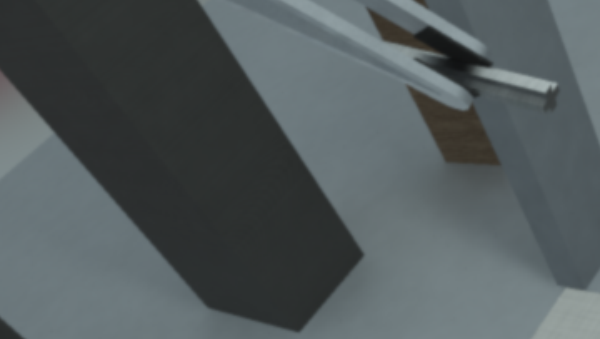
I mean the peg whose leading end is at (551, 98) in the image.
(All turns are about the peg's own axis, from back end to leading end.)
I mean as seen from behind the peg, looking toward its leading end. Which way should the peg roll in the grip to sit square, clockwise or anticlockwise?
clockwise
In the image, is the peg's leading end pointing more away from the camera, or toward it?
toward
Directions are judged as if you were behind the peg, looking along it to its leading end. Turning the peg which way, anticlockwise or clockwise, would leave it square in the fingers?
clockwise
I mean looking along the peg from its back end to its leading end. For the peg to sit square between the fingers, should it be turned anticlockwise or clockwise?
clockwise
